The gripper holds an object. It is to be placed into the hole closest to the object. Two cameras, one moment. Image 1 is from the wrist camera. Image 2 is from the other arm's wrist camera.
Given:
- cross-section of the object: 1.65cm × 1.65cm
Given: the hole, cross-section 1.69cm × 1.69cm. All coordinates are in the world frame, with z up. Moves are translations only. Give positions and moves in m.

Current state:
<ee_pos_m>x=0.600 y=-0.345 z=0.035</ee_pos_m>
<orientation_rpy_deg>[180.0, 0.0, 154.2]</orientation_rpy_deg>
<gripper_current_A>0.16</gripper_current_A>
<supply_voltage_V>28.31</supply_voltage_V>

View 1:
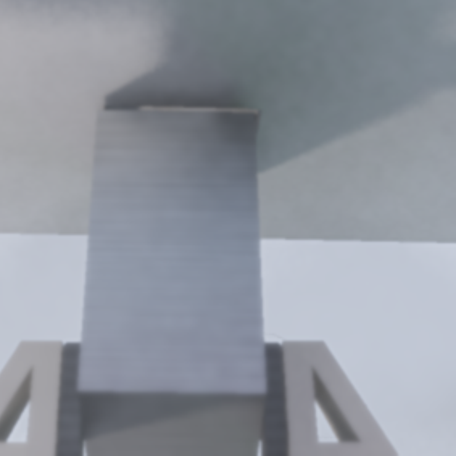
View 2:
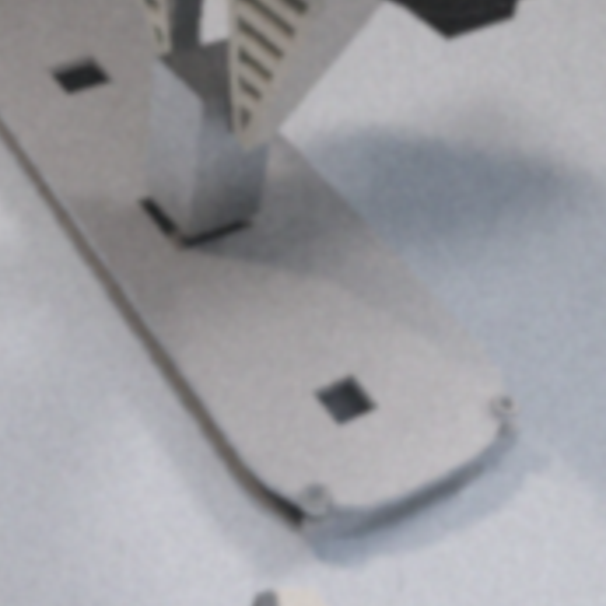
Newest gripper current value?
0.16 A
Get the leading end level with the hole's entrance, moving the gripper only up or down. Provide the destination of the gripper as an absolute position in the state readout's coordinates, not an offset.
x=0.600 y=-0.345 z=0.033
